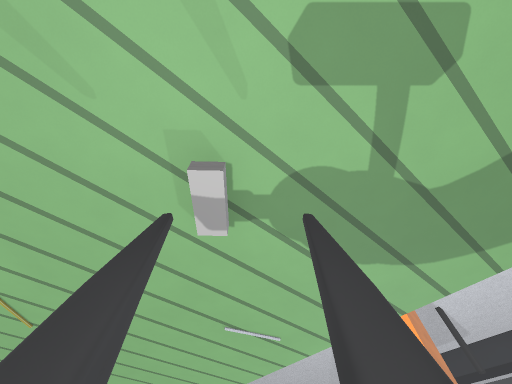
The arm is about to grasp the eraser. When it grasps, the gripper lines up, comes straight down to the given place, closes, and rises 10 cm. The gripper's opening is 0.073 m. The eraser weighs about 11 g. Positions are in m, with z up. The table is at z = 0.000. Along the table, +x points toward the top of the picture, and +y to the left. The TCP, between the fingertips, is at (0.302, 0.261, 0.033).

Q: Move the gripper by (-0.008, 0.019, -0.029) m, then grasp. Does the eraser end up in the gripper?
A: Yes.

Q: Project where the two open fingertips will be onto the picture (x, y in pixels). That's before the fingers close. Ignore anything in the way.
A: (161, 197) and (267, 198)
